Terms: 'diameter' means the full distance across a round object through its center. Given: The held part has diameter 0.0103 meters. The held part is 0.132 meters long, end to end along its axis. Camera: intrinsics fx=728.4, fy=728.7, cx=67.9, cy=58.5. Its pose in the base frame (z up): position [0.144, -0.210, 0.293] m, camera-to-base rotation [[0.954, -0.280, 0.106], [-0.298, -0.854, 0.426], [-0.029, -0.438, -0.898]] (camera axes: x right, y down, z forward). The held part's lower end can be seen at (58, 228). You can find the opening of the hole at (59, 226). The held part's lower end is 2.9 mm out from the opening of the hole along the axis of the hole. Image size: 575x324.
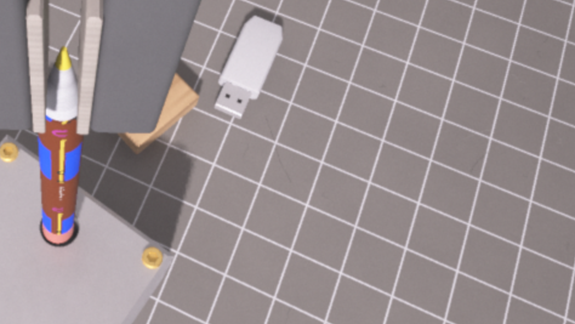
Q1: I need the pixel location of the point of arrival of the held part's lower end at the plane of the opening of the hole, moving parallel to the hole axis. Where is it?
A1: (58, 230)
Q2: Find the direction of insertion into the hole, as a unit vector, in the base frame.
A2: [0.00, 0.00, -1.00]
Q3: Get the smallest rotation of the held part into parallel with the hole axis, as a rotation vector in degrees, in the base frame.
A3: [0, -3, 0]
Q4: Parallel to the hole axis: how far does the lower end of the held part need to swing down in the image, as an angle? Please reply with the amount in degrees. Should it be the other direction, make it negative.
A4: 0
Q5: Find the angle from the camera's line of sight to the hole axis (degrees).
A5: 13°
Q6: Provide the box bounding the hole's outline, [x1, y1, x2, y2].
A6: [39, 207, 79, 247]
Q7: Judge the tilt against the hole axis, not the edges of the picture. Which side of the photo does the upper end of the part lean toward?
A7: The right.
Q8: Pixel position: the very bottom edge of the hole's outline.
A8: (59, 247)
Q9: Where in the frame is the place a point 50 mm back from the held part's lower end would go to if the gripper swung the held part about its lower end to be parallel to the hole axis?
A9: (50, 186)
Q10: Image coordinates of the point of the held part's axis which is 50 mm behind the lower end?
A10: (59, 185)
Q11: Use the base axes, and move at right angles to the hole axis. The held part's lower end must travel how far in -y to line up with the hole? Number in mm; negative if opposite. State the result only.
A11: -1.0
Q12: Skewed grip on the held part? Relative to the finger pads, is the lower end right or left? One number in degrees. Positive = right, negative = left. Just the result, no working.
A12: 0
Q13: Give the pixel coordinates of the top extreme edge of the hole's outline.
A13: (59, 207)
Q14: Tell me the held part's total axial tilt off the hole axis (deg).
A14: 3°
